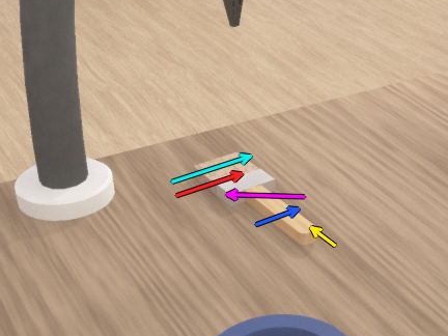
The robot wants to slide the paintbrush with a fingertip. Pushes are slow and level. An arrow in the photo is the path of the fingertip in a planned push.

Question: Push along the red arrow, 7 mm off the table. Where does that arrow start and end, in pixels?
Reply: From (177, 195) to (241, 174)

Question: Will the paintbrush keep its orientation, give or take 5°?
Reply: No
